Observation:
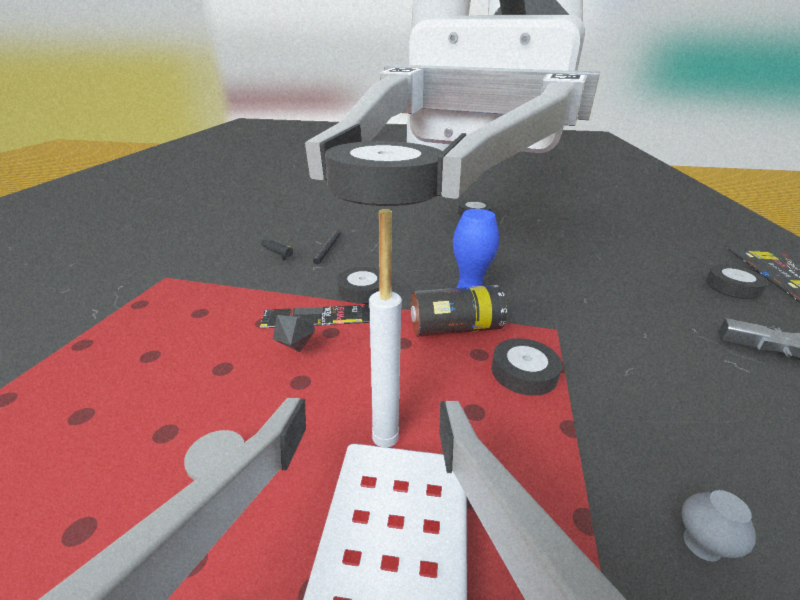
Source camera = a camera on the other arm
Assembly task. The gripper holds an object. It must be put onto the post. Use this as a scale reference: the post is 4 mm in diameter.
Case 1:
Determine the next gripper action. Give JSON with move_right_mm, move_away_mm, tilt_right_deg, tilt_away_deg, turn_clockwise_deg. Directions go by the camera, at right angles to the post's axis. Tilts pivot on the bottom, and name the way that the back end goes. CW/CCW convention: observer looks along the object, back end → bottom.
{"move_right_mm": -0.1, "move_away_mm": -0.1, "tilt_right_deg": 0, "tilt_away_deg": 0, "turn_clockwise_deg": 0}
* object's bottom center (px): (385, 188)
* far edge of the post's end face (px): (385, 208)
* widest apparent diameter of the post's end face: 13 px
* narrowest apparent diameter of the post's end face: 5 px
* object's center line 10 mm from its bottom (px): (385, 152)
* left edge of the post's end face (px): (378, 210)
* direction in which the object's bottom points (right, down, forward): [-0.02, 0.86, 0.52]
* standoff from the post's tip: 6.7 mm
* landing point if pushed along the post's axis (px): (385, 210)
